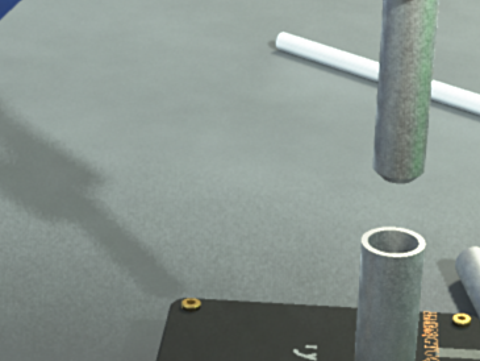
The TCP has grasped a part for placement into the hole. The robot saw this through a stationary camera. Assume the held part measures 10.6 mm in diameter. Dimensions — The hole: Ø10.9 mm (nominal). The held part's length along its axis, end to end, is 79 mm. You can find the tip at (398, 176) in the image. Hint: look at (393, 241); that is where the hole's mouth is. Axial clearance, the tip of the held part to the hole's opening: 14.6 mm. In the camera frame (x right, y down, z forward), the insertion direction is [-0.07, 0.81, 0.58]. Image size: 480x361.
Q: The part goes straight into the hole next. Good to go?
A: Yes. It's lined up and straight, so slide it straight in.
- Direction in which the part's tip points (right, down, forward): [-0.07, 0.81, 0.58]
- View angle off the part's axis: 66°
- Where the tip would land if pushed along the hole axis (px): (393, 241)
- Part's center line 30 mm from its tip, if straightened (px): (408, 30)
